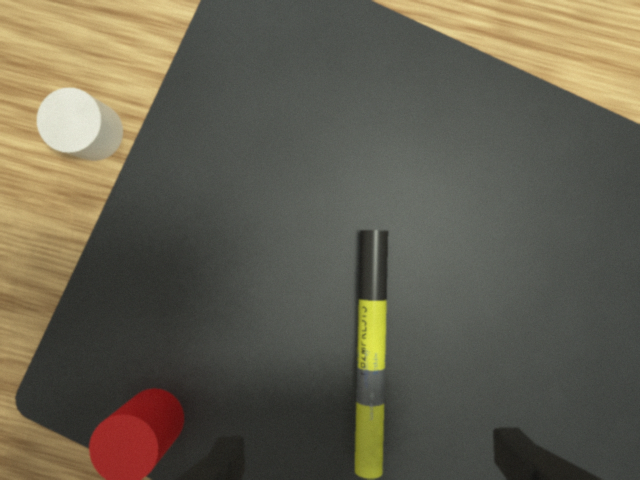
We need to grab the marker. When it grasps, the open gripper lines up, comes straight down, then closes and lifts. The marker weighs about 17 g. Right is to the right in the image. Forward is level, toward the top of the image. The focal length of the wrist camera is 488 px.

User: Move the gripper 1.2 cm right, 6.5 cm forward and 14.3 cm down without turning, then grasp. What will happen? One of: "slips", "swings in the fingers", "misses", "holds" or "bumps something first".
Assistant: holds

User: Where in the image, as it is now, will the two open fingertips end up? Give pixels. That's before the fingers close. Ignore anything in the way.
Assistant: [307, 236] and [431, 231]
